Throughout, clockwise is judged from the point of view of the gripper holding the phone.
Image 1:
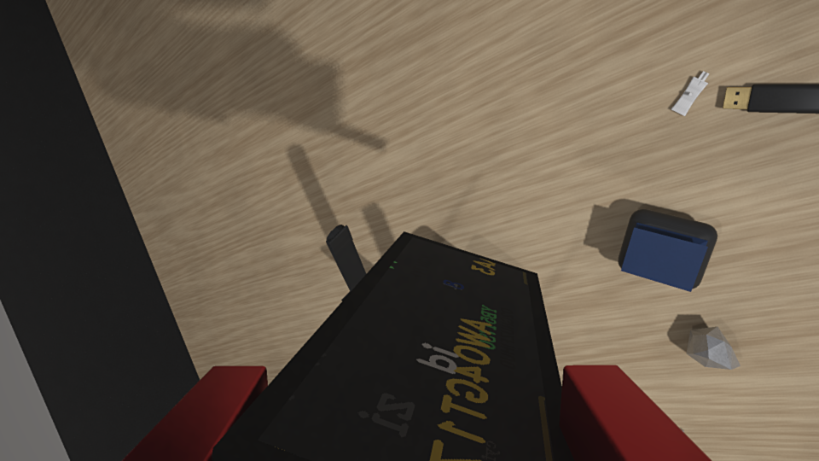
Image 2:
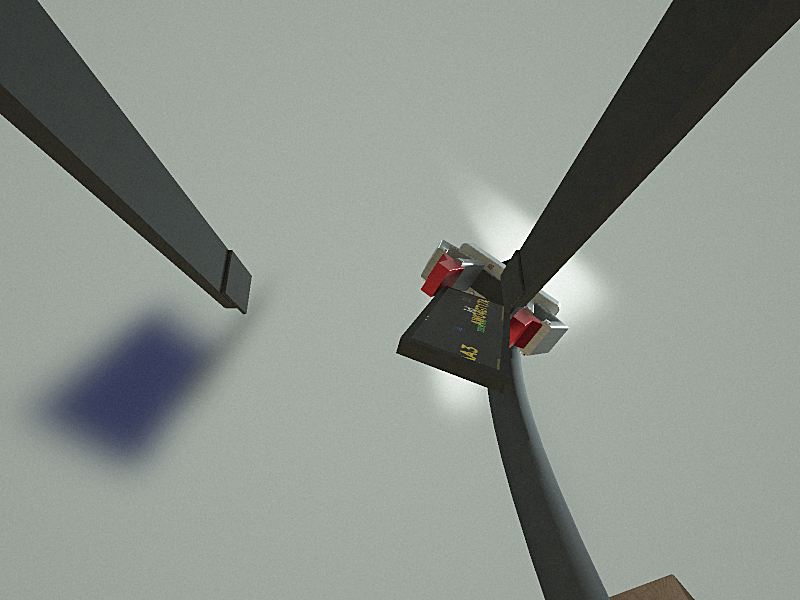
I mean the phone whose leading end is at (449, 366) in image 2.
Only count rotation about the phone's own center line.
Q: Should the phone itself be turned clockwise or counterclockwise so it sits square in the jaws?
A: counterclockwise
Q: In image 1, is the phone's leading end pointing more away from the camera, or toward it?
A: away
